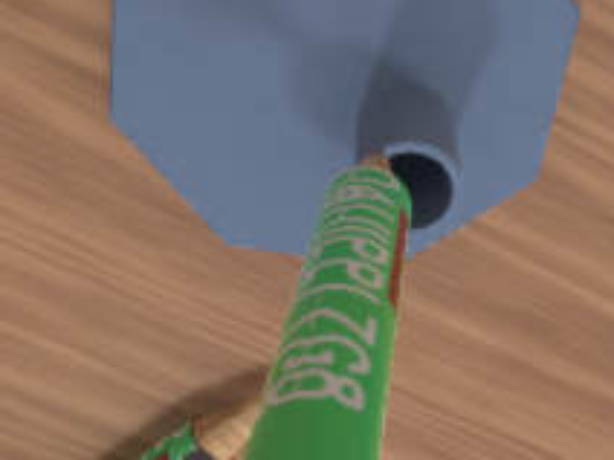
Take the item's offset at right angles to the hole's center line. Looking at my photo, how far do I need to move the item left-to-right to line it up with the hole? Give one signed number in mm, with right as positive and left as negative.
+5 mm
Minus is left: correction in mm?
5 mm
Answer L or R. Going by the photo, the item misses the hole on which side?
L
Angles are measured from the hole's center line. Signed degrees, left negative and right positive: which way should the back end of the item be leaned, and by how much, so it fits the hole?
+5°
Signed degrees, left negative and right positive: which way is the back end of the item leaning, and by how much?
-5°
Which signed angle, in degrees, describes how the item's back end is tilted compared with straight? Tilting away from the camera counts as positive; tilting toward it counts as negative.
-5°
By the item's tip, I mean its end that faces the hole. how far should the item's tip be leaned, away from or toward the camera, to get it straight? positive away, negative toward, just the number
-5°
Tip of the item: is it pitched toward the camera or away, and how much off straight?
Away, 5°
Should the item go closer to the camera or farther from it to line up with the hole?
Farther
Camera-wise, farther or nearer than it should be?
Nearer
